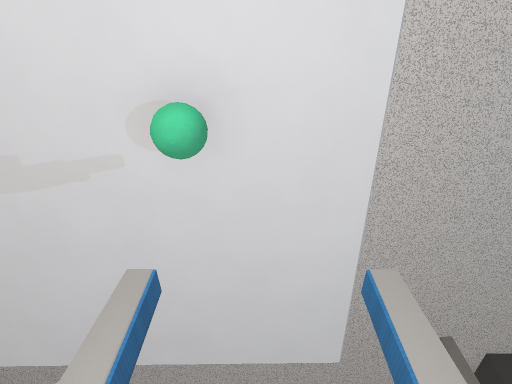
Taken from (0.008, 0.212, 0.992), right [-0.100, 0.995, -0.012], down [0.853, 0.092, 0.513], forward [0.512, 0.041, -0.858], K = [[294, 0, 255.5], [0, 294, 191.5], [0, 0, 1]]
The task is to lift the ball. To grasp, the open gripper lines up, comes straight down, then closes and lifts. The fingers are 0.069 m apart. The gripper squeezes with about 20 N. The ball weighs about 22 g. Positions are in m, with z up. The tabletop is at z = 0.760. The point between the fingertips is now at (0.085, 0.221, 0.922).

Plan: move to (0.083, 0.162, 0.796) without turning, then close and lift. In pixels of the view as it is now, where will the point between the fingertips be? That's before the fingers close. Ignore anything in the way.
(176, 131)

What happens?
It slips out of the fingers as they lift.

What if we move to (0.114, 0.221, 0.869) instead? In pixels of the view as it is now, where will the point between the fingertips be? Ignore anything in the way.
(254, 244)

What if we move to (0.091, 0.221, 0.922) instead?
(258, 293)

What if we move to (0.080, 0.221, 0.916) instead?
(262, 259)
